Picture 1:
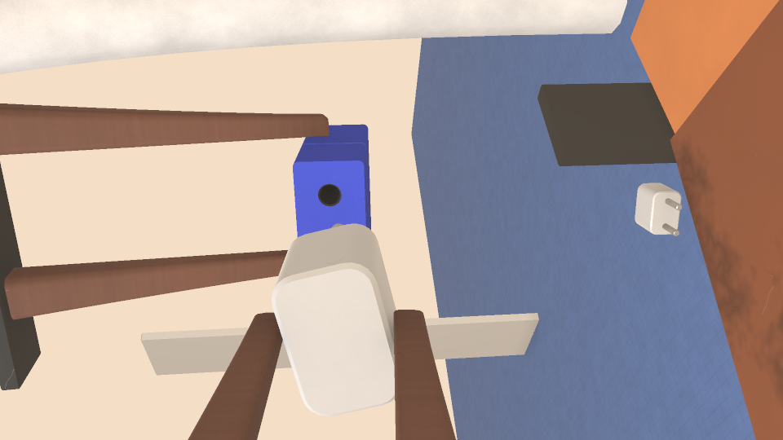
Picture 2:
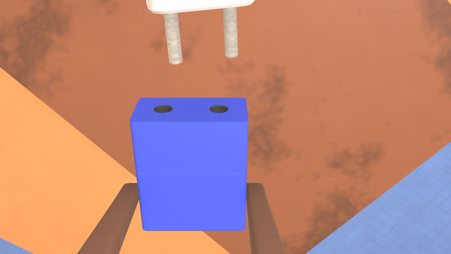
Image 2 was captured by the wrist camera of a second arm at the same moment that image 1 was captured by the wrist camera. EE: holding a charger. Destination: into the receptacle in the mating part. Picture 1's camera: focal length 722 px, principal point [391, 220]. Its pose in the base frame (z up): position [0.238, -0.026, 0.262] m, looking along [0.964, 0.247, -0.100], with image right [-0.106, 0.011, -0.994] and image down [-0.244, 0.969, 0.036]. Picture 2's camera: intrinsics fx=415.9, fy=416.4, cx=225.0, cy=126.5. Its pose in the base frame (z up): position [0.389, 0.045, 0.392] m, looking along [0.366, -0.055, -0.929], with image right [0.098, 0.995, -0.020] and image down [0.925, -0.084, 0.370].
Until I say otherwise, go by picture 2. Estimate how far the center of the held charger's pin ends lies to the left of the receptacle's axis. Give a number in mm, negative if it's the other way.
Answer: -5.0
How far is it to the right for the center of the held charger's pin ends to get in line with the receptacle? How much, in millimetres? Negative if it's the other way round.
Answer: -5.0
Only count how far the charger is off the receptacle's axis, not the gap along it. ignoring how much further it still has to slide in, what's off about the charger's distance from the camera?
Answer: it's too far
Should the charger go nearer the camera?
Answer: Yes
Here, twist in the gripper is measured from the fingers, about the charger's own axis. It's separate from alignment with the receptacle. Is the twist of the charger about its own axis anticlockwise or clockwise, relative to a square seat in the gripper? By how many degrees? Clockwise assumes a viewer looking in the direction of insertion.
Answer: 12.6° anticlockwise
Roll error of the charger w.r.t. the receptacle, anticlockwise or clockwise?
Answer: anticlockwise
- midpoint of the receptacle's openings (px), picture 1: [331, 227]
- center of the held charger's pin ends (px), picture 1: [348, 264]
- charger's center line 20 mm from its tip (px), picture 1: [344, 294]
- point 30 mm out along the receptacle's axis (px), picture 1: [322, 270]
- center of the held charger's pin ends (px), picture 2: [204, 59]
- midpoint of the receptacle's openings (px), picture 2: [190, 108]
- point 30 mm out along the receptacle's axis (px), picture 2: [187, 20]
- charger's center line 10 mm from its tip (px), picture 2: [201, 30]
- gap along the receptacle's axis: 15.7 mm
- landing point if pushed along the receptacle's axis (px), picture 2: [205, 102]
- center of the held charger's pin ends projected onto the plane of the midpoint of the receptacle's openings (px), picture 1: [351, 242]
